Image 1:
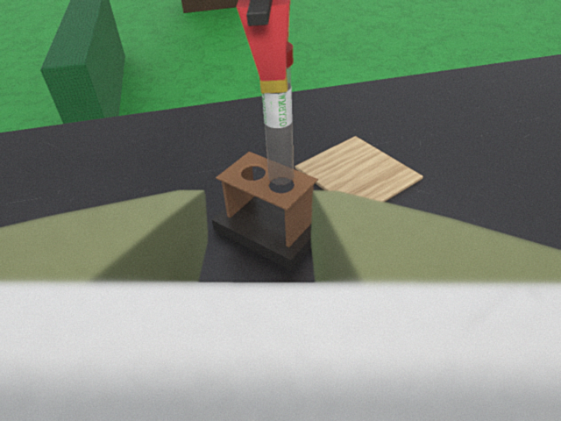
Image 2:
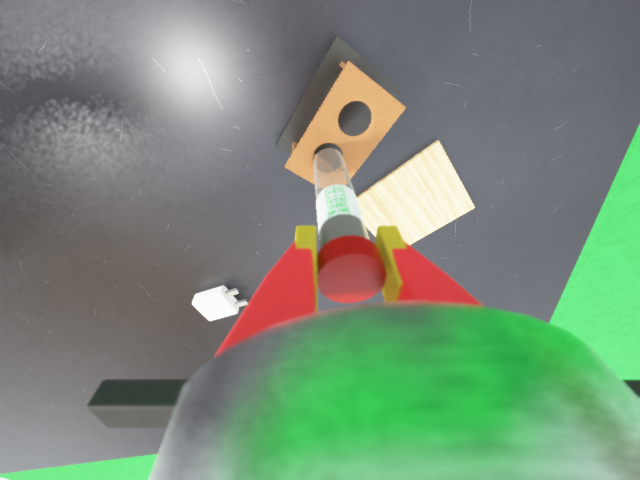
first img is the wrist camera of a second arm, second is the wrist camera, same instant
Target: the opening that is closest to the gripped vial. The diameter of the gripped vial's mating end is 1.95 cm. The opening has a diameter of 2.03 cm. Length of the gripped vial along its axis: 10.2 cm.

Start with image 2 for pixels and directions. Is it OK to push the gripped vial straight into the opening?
Yes. It's lined up and straight, so push it straight in.
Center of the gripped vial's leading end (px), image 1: (281, 177)
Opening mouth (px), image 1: (281, 184)
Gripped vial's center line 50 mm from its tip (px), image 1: (278, 121)
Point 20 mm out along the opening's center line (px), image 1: (280, 163)
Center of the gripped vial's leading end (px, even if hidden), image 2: (328, 162)
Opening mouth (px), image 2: (328, 158)
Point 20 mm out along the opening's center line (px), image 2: (330, 171)
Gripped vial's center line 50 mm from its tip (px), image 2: (336, 202)
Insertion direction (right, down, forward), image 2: [-0.03, -0.61, 0.79]
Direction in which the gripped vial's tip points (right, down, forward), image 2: [-0.03, -0.61, 0.79]
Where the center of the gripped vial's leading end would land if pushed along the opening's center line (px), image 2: (327, 158)
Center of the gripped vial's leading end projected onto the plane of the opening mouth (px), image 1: (281, 184)
